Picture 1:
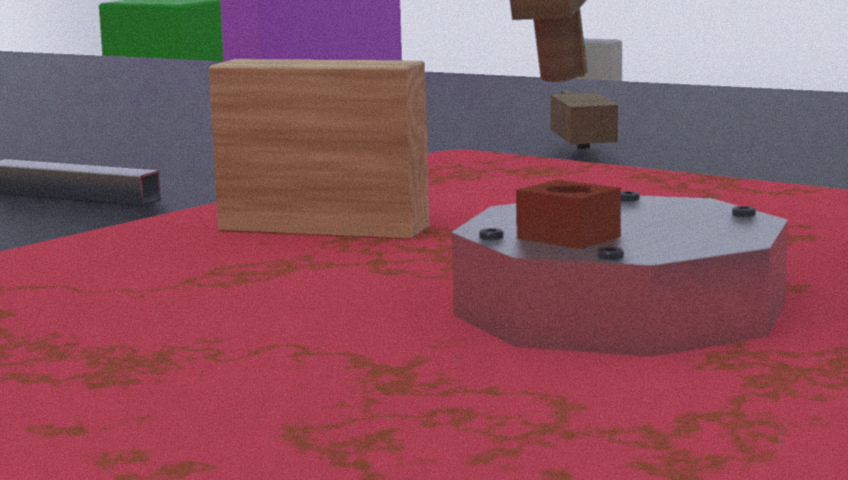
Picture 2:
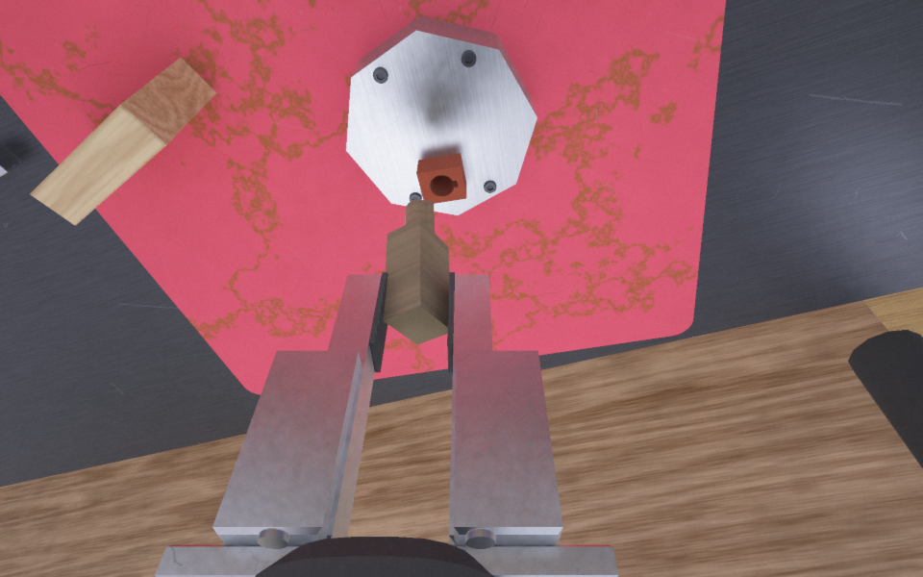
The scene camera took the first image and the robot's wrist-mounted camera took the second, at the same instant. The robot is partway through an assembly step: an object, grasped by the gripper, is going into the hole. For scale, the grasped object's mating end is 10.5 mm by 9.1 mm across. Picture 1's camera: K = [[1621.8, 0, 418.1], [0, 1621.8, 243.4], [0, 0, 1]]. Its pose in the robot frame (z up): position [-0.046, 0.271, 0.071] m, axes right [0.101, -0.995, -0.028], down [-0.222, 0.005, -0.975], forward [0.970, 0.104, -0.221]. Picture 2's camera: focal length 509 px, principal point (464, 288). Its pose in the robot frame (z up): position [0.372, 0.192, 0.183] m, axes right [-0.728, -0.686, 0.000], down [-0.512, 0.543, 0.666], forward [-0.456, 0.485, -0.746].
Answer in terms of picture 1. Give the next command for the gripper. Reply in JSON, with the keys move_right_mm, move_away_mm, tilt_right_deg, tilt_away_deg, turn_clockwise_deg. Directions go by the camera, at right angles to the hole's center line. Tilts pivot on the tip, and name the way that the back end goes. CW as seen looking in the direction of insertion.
{"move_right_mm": 1.5, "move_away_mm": -9.0, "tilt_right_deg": 6, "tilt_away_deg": 10, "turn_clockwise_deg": 21}
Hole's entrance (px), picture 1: (568, 188)
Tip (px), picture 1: (560, 76)
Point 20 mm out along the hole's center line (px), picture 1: (567, 98)
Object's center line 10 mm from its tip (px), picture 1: (555, 32)
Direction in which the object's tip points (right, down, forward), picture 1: [0.15, 0.91, 0.38]
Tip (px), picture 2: (418, 208)
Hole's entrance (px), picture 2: (442, 186)
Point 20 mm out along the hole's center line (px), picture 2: (440, 214)
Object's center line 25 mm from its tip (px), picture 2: (418, 261)
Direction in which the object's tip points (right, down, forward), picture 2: [-0.06, -0.80, 0.60]
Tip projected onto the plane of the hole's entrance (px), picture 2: (422, 175)
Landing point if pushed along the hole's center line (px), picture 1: (561, 181)
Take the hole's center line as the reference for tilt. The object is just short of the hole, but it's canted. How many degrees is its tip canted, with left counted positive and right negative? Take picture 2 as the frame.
+5°
